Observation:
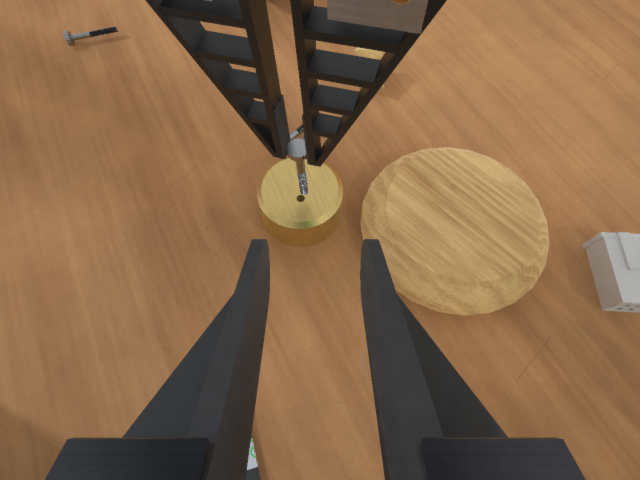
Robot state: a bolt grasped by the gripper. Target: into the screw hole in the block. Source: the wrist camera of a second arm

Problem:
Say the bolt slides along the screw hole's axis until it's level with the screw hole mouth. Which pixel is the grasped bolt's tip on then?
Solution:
(304, 200)
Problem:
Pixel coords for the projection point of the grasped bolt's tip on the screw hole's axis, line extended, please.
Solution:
(300, 190)
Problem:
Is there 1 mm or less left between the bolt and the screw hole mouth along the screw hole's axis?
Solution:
No
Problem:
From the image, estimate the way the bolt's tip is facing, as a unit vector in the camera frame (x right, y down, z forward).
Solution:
[0.05, 0.40, 0.92]
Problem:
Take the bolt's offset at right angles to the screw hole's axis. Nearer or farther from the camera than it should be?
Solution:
nearer
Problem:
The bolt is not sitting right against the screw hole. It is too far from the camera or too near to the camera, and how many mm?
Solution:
Too near to the camera, by 1 mm.
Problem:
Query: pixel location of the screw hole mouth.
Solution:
(300, 198)
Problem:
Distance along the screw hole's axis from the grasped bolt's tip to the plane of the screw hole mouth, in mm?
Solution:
6 mm
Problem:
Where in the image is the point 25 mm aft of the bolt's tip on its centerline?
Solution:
(298, 150)
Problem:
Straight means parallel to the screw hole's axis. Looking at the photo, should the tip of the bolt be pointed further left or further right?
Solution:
It should be pointed further left.
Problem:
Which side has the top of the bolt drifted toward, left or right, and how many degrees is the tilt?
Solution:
Left, 3°
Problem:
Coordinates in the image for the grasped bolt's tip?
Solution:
(304, 191)
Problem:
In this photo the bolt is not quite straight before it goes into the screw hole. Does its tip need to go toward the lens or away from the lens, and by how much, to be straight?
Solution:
Toward the lens, 2°
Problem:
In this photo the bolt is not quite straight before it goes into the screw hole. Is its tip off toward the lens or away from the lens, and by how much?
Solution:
Away from the lens, 2°
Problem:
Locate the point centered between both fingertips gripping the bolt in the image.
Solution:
(299, 154)
